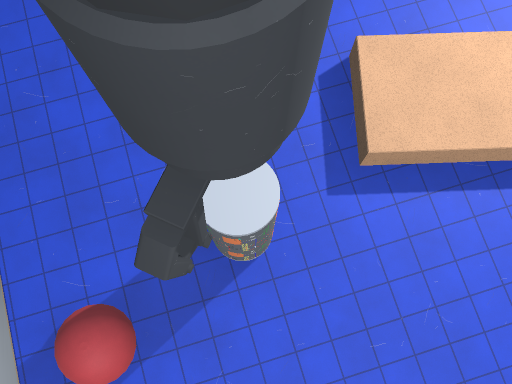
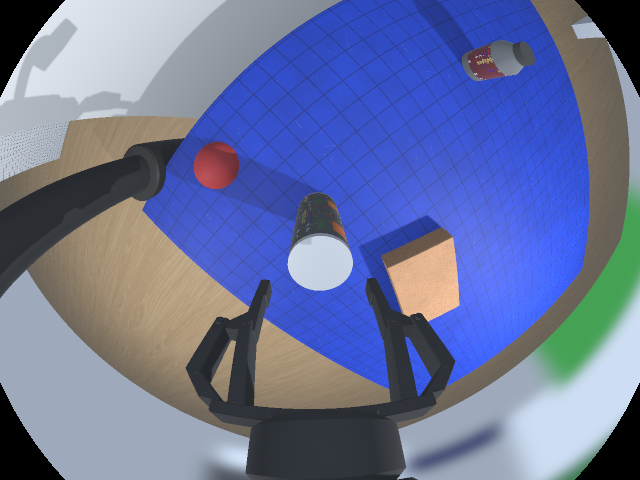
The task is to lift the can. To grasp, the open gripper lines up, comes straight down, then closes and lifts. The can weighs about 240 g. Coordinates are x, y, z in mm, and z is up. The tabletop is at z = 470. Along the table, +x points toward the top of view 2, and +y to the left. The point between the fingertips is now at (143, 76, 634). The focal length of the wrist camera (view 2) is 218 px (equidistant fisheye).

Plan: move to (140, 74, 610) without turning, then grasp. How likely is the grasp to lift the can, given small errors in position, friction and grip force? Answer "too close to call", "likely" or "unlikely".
unlikely
